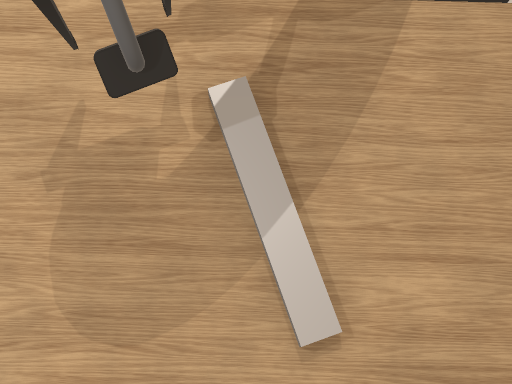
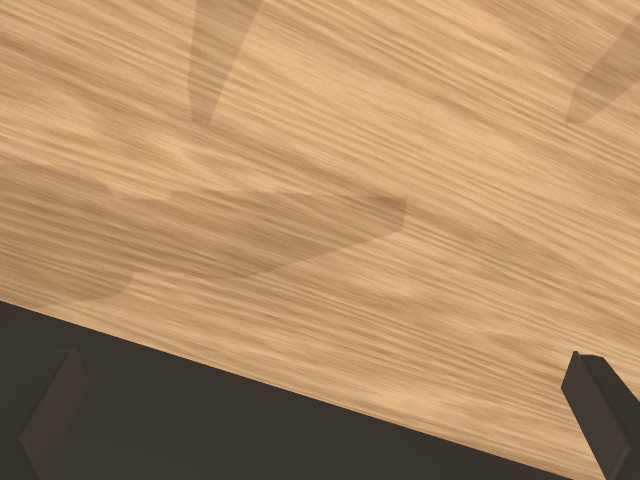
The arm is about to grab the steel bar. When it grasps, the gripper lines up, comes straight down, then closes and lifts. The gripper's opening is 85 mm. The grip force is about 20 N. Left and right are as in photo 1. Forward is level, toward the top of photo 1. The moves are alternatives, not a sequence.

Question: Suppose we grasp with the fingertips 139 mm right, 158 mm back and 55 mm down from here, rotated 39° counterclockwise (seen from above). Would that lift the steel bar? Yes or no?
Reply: No

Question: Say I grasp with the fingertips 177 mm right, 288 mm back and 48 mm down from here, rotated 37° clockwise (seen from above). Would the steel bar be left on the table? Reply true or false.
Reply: true
